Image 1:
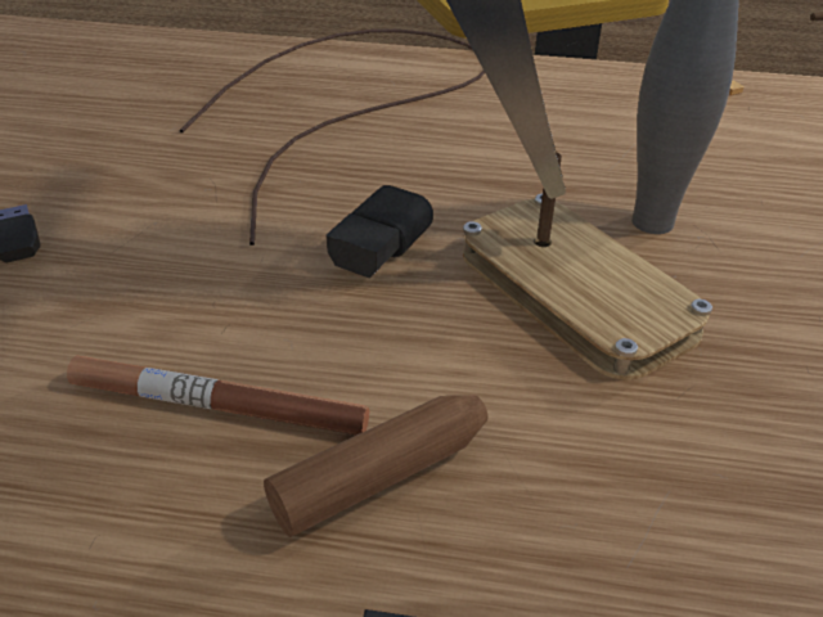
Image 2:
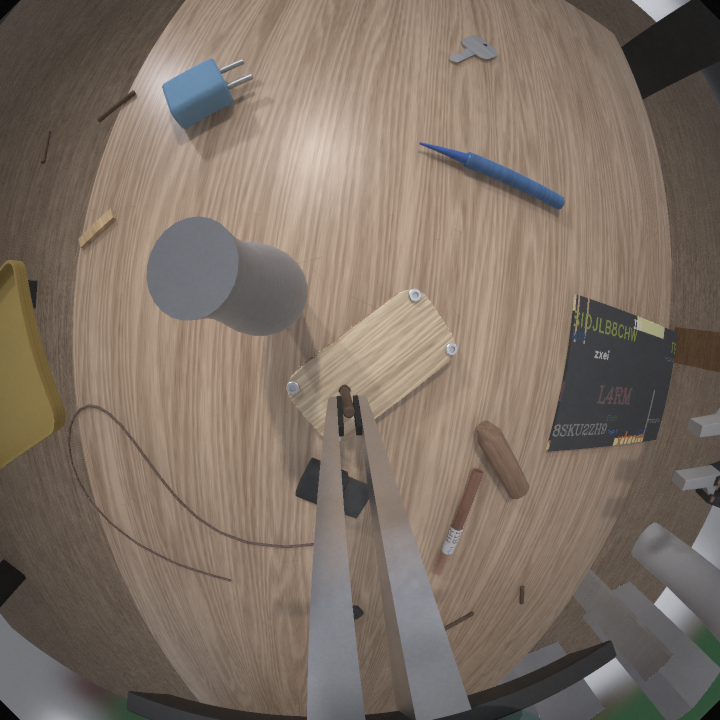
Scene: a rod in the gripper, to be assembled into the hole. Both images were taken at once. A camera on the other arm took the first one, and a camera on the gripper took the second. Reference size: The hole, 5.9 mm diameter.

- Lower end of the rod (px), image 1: (543, 239)
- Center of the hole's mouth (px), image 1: (542, 241)
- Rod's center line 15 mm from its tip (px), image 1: (547, 204)
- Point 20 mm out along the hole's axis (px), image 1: (549, 195)
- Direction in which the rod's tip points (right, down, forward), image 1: [-0.01, 0.77, 0.64]
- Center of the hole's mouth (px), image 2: (344, 391)
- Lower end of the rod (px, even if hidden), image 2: (344, 391)
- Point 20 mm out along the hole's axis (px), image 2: (347, 401)
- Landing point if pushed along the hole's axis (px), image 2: (344, 390)
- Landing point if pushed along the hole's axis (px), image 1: (542, 241)
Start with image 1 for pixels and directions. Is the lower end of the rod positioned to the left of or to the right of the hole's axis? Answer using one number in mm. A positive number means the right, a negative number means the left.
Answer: 0.1
